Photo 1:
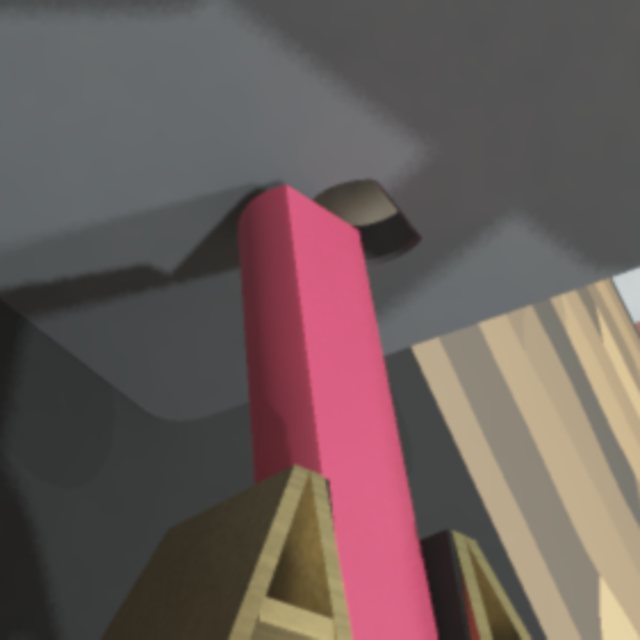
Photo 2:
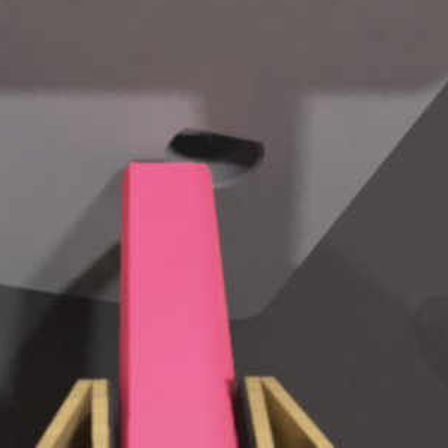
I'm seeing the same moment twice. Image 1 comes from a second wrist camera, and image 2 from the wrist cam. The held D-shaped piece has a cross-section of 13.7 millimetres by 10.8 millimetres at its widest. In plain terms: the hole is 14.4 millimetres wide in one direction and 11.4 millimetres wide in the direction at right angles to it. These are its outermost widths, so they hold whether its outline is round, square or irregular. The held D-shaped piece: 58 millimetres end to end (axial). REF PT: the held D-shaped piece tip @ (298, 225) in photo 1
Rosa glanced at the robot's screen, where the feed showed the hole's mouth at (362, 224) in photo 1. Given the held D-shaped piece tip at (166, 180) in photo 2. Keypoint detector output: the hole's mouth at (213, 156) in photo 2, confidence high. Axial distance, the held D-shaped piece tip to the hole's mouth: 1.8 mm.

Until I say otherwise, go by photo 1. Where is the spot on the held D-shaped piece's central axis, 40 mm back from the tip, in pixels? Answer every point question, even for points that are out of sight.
(344, 579)

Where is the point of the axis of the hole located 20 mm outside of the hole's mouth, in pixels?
(387, 377)

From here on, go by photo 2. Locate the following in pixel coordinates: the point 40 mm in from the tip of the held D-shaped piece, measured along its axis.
(179, 437)

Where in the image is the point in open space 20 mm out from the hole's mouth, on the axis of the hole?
(230, 267)

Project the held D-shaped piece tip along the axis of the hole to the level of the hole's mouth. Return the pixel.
(165, 171)

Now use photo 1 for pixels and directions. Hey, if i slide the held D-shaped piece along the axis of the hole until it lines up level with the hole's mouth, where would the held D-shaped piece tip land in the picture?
(296, 213)

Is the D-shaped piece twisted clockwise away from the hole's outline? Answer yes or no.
No

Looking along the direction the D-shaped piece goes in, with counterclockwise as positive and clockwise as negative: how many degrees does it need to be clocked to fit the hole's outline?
-17°

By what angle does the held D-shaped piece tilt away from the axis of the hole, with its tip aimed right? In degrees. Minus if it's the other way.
-1

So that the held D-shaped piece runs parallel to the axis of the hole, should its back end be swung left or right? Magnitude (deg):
left, 1°

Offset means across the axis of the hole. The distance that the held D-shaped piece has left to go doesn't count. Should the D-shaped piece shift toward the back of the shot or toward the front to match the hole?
Toward the back

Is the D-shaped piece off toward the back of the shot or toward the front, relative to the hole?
Toward the front

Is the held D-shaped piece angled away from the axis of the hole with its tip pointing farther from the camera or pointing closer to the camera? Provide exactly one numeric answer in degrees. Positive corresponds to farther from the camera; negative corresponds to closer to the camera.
+4

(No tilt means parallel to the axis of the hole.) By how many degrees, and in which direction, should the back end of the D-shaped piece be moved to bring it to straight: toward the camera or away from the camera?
4°, away from the camera

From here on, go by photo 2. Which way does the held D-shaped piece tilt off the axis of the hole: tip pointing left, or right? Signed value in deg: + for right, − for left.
+1
